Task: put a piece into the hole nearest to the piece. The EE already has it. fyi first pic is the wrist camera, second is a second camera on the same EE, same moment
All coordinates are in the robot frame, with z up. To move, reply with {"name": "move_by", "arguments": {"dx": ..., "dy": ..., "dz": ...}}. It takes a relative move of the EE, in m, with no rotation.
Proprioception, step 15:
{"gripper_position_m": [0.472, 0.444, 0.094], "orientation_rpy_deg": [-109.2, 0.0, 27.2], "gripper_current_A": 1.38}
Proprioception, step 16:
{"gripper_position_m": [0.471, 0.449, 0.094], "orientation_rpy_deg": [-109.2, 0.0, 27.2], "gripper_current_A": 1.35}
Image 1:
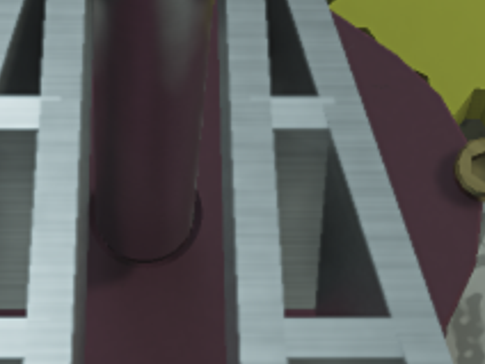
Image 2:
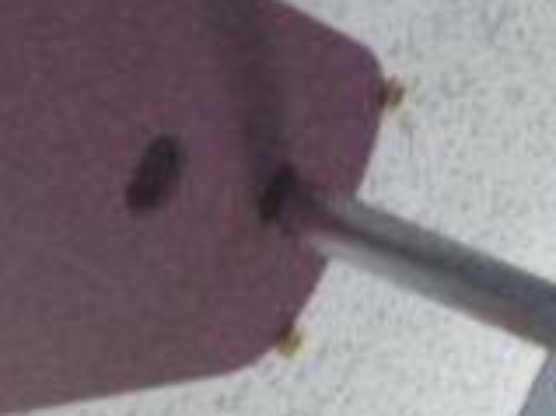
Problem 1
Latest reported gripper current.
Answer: 1.35 A
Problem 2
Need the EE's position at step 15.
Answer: [0.472, 0.444, 0.094]
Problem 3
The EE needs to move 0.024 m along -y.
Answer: {"name": "move_by", "arguments": {"dx": 0.000, "dy": -0.024, "dz": 0.000}}
